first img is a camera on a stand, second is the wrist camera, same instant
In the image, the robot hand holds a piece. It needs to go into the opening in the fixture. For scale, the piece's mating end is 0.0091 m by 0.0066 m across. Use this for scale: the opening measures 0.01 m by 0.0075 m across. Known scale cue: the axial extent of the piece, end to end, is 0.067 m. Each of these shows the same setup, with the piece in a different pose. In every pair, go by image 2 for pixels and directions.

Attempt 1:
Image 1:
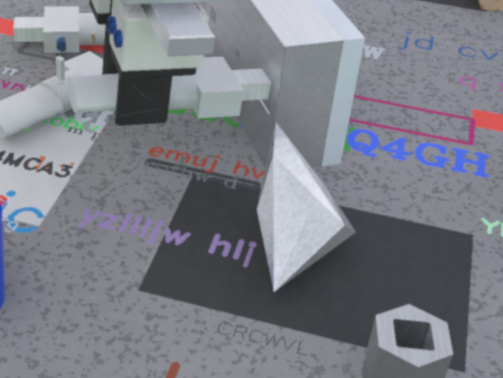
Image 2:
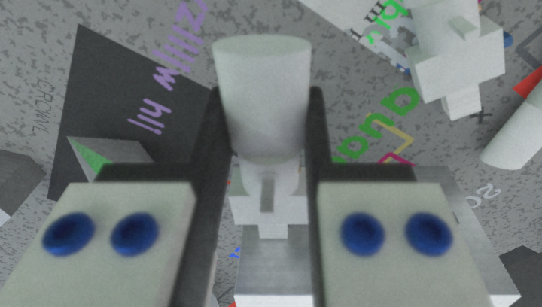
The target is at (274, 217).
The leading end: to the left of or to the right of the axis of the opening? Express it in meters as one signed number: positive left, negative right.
0.0004

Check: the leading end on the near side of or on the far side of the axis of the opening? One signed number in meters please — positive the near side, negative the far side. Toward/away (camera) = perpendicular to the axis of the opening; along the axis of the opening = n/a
0.0054

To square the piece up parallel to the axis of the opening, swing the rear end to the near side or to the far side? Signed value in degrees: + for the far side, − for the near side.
4

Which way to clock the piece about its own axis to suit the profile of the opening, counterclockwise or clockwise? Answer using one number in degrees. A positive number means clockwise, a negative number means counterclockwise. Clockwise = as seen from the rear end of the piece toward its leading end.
0

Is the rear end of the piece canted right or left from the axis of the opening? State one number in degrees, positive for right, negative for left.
-1

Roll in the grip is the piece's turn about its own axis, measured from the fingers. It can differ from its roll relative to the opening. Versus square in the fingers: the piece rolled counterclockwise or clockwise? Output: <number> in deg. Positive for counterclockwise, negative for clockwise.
0
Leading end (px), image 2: (274, 229)

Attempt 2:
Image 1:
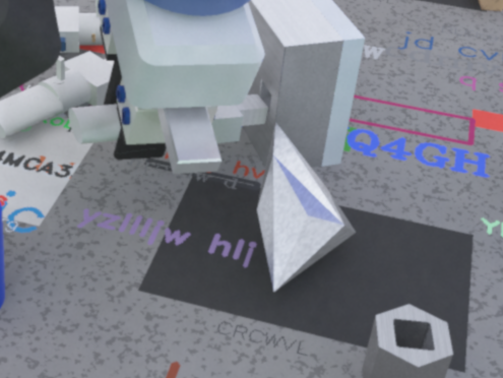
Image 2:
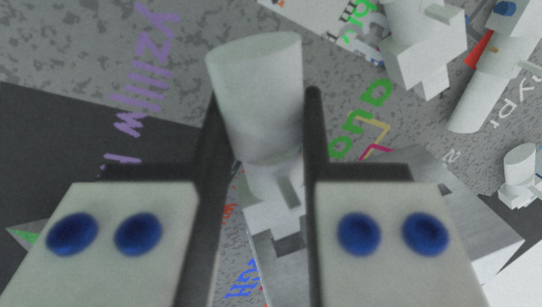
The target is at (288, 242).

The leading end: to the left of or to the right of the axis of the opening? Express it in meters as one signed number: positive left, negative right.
0.0012

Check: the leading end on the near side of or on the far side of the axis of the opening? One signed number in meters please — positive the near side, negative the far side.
-0.0050

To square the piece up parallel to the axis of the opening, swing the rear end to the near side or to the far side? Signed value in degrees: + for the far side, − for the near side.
6

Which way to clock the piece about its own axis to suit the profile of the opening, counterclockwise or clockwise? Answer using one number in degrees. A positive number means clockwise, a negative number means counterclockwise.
2

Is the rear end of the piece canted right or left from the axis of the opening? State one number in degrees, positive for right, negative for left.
-3

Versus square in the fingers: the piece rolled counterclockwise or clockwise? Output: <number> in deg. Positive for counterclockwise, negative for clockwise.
22
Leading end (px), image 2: (284, 227)

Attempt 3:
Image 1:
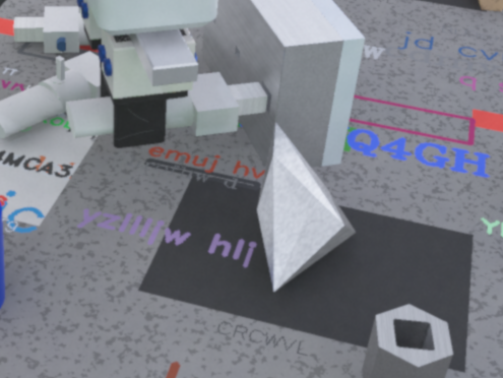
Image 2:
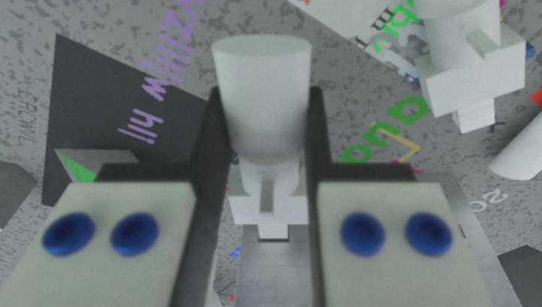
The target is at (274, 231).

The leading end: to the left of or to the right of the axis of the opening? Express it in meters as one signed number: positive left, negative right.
0.0000

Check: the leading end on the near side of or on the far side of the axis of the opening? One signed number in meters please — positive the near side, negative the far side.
0.0000

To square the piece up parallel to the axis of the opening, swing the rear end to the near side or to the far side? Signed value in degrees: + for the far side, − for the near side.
0

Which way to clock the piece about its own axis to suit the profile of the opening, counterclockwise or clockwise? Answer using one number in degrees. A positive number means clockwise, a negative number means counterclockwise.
0

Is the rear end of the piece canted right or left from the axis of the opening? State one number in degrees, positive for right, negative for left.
0

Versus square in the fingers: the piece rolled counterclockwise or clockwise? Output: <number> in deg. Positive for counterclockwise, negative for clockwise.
0
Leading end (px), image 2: (274, 229)

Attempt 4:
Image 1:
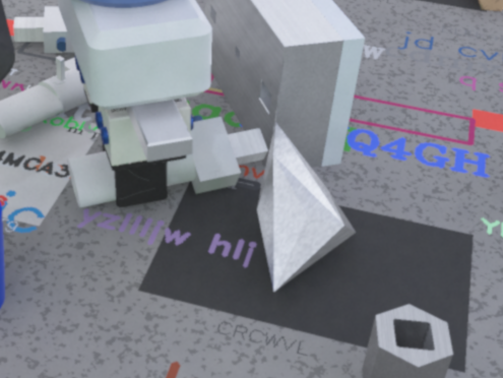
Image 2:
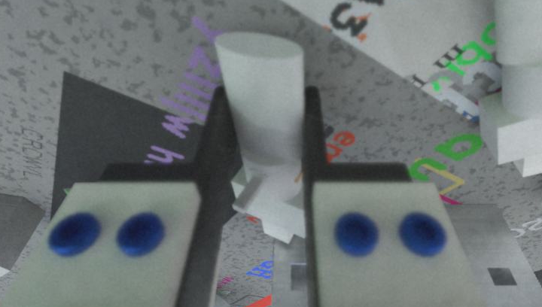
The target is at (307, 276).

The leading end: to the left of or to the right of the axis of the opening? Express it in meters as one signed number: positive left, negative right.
0.0090

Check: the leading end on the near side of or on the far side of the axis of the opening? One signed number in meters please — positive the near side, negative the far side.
-0.0135

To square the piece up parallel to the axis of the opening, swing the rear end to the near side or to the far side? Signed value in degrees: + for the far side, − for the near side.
-3

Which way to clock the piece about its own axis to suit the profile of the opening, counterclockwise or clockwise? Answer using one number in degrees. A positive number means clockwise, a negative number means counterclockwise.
-27

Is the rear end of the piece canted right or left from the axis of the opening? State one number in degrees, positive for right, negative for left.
-3

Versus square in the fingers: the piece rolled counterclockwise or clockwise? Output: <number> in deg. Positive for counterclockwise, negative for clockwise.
-27
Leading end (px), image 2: (280, 230)
